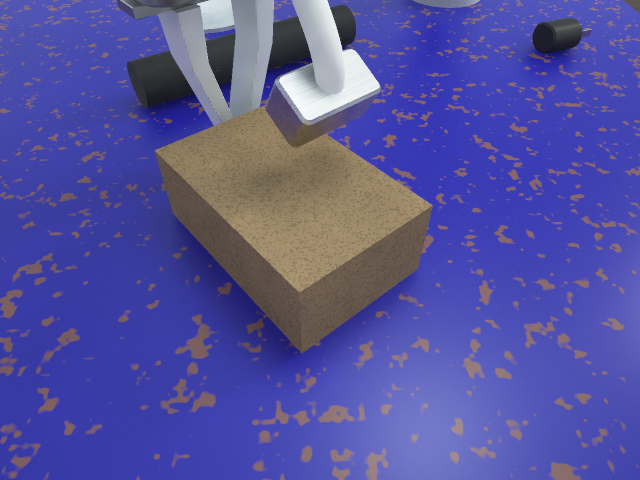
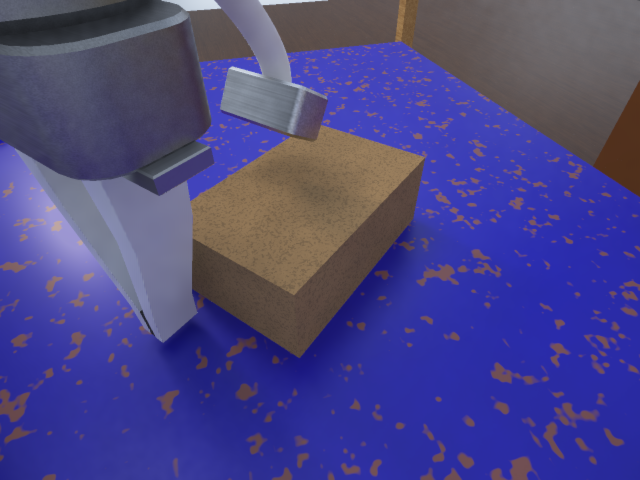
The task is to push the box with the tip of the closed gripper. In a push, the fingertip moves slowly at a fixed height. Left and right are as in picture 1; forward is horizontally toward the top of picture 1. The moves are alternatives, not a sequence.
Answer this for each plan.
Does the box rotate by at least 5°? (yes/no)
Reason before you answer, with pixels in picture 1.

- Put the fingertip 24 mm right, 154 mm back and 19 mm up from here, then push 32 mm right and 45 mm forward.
Center of mass: (287, 210)
Path: (245, 317) to (318, 244)
Looking along the push, its line passes 30 mm right of the center of mass.
Pushing on the right turns it counterclockwise.
Answer: yes

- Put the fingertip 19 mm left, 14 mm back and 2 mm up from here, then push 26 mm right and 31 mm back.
Center of mass: (287, 210)
Path: (206, 158) to (240, 188)
Looking along the push, its line passes 1 mm right of the center of mass.
That leaves almost no lever to turn it.
Answer: no
